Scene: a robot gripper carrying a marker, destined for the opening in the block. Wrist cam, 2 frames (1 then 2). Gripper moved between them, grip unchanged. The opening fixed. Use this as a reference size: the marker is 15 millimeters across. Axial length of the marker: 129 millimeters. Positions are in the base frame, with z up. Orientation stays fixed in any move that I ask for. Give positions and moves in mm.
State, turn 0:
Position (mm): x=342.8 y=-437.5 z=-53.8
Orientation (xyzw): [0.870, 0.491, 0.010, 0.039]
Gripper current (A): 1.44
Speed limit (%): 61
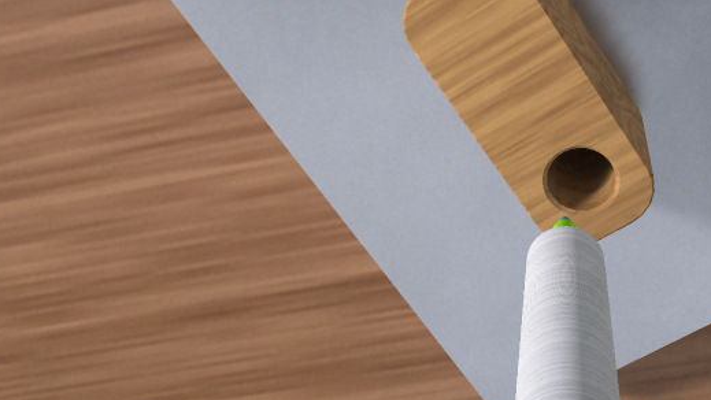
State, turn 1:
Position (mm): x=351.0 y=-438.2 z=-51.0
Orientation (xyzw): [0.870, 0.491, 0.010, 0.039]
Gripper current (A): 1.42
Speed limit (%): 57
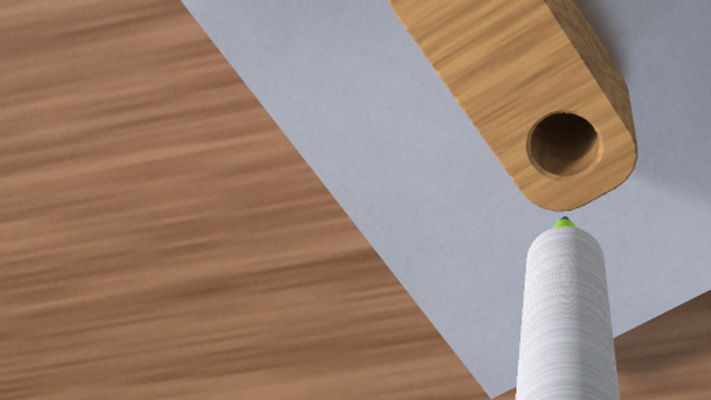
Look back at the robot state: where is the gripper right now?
x=351.0 y=-438.2 z=-51.0
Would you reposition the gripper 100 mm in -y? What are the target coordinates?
x=351.0 y=-538.2 z=-51.0
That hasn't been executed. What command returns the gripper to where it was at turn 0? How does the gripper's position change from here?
x=-8.2 y=0.7 z=-2.8
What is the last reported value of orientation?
[0.870, 0.491, 0.010, 0.039]
